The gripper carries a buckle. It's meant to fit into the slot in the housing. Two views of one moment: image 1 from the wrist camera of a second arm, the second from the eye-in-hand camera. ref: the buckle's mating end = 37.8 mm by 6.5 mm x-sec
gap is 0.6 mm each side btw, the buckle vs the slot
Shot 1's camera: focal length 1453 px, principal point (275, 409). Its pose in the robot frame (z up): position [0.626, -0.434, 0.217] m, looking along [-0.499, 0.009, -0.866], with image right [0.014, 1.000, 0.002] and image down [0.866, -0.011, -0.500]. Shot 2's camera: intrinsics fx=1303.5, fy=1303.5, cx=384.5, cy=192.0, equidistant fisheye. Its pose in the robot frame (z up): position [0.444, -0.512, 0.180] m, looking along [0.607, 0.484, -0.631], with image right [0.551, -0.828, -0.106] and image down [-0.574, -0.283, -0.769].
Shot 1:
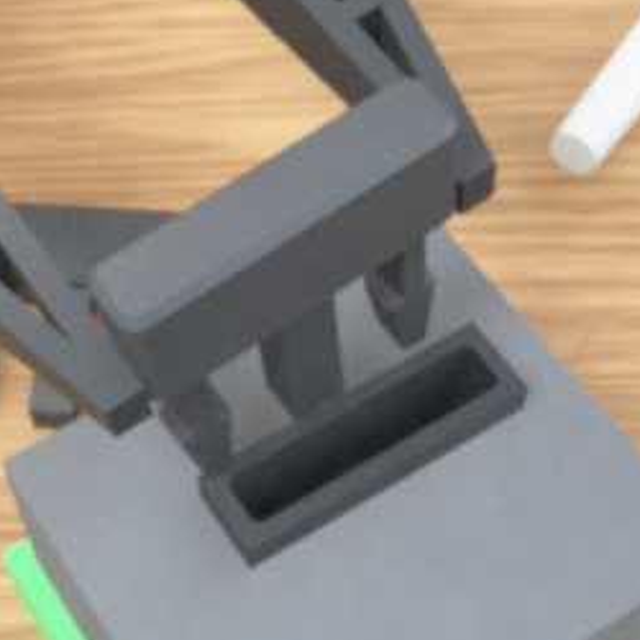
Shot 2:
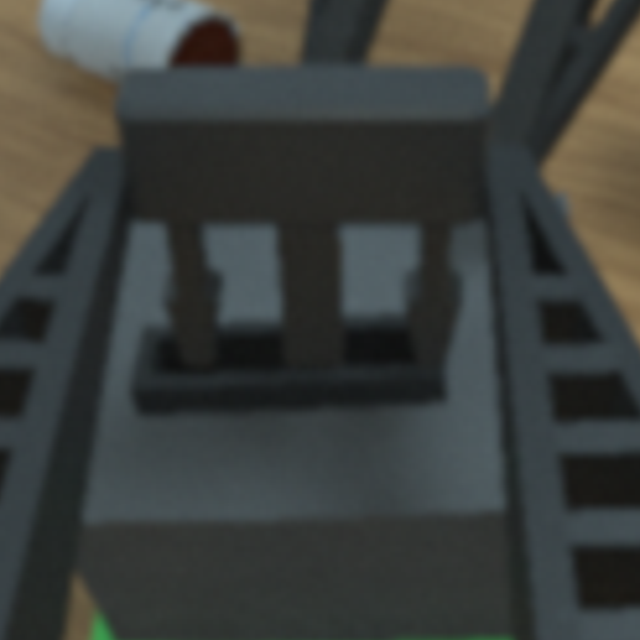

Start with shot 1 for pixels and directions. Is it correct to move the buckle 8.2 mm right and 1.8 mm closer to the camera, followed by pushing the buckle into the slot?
Not yet. Swing the buckle's top 5 degrees right and 3 degrees farther from the camera, pivoting on its leading end. Then make that move, and slide it straight in.
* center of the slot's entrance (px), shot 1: (366, 430)
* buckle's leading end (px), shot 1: (305, 389)
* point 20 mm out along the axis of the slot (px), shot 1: (375, 348)
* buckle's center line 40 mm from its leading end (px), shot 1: (277, 208)
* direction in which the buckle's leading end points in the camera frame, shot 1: [0.09, 0.45, 0.89]
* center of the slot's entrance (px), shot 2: (287, 350)
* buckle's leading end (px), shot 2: (315, 350)
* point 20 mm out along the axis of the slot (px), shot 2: (263, 243)
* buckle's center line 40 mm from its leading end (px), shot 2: (303, 104)
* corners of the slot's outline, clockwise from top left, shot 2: (156, 336), (427, 323), (426, 363), (148, 375)
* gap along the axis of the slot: 6.3 mm
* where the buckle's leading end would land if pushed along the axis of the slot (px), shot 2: (322, 382)
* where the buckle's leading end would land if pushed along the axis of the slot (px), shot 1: (304, 414)
